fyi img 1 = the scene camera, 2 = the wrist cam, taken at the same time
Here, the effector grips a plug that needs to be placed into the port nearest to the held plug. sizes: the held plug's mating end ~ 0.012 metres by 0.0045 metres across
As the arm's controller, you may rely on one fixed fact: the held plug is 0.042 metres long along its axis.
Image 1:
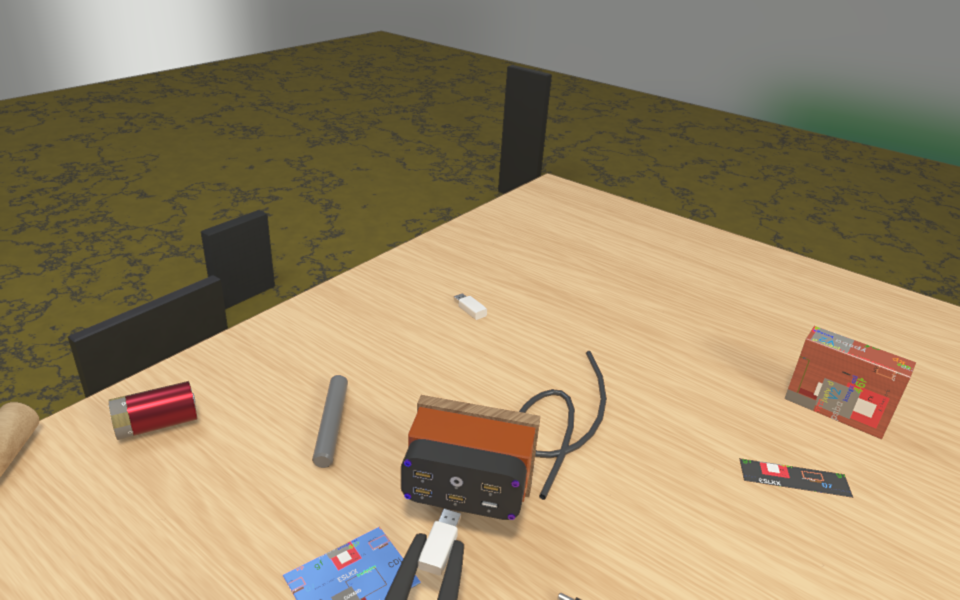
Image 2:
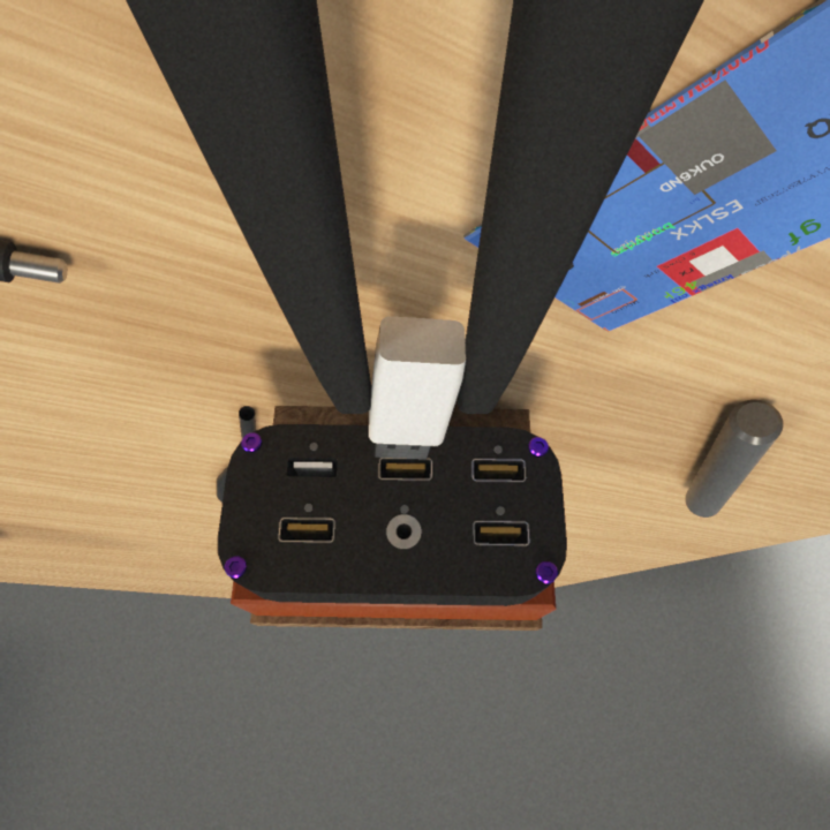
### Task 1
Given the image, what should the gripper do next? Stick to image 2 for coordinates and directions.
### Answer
Swing the plug's back end 7° left and 7° towards the camera, pivoting on its tip. Move the plug 0.8 mm right. Then slide it straight in.
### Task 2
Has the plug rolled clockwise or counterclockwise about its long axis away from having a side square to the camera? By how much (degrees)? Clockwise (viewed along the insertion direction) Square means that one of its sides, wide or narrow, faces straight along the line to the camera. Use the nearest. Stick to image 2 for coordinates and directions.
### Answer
10° counterclockwise
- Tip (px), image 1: (452, 513)
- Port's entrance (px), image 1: (455, 498)
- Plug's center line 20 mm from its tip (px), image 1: (442, 538)
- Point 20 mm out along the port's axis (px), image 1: (448, 521)
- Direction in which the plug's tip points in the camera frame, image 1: [0.32, -0.58, 0.75]
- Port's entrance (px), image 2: (405, 468)
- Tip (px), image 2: (401, 450)
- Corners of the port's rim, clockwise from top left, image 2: (380, 458), (430, 459), (430, 479), (379, 478)
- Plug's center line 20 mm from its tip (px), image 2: (409, 405)
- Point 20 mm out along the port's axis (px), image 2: (404, 440)
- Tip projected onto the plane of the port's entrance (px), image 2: (402, 467)
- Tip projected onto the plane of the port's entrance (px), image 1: (456, 499)
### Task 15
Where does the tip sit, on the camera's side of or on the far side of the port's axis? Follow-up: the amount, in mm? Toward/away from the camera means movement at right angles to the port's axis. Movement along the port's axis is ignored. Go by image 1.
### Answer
0.2 mm to the far side
